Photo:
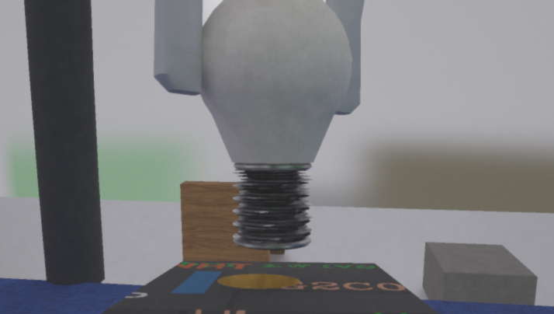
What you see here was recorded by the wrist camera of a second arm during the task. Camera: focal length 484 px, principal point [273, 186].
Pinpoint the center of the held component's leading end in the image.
[272, 242]

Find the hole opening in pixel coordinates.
[258, 280]

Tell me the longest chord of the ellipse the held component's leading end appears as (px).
77 px

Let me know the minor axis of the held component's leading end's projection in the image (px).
15 px

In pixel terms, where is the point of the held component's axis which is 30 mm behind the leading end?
[273, 67]

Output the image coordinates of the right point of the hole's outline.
[299, 281]

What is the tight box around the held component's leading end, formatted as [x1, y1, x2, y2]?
[234, 236, 310, 250]

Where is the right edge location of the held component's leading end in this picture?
[310, 242]

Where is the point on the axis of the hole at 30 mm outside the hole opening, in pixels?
[260, 118]

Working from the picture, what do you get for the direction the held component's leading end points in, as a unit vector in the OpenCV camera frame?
[0.00, 1.00, 0.08]

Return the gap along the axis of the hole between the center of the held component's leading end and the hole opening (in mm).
7.5 mm

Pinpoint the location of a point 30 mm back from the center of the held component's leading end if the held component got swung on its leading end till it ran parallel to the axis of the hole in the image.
[274, 71]

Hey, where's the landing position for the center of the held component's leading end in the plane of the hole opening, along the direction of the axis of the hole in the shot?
[271, 285]

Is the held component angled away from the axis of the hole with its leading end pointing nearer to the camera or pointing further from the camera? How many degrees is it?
Further, 5°

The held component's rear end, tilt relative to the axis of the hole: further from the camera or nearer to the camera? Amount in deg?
Nearer, 5°

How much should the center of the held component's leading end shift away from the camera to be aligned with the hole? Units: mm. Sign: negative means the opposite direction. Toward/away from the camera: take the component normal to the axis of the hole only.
5.0

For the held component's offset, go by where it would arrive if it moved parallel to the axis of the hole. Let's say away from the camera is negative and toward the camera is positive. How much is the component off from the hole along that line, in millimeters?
+5.0 mm

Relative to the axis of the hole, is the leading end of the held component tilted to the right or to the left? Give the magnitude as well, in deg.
0°

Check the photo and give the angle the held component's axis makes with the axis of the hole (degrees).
5°
